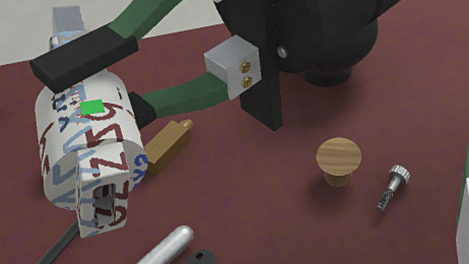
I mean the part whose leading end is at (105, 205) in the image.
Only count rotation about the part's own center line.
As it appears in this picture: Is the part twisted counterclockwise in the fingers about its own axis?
No
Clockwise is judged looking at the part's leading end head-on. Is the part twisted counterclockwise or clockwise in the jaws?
Clockwise
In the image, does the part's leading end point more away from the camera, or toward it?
Toward
